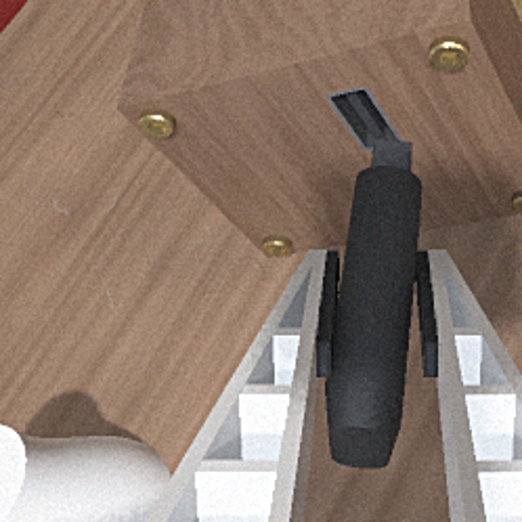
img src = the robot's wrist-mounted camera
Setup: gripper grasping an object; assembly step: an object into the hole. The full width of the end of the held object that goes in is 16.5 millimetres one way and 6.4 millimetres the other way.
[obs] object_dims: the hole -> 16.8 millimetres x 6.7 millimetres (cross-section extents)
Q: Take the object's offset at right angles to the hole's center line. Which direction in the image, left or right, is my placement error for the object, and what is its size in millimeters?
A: Right, 5 mm
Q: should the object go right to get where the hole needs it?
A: no
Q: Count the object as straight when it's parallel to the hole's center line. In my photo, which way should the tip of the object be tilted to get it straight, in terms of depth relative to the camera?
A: Toward the camera
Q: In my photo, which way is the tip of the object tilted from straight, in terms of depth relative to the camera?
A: Away from the camera
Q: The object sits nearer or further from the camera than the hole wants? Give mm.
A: Nearer, 3 mm.
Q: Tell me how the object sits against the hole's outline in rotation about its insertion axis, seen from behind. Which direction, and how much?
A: Clockwise, 23 degrees
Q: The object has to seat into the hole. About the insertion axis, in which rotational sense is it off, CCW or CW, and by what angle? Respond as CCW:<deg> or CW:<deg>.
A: CW:23
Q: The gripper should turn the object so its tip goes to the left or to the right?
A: So the tip goes to the left.
